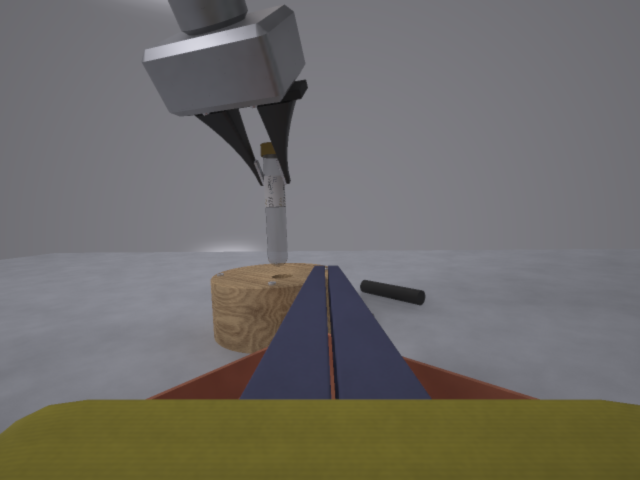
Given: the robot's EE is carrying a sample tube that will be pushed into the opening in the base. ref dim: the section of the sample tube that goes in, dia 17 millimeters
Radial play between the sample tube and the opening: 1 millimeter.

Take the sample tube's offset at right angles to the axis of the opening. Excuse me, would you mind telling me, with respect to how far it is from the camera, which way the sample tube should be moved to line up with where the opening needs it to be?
Farther from the camera
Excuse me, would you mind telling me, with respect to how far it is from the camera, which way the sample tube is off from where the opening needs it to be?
Too near the camera
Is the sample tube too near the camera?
Yes
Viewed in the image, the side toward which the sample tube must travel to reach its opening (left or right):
Right
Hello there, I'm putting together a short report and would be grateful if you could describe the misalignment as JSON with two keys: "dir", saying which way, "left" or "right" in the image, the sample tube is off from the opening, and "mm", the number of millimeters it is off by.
{"dir": "left", "mm": 3.1}
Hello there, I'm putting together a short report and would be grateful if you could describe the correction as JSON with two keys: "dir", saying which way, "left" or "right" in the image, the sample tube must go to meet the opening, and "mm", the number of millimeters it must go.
{"dir": "right", "mm": 3.1}
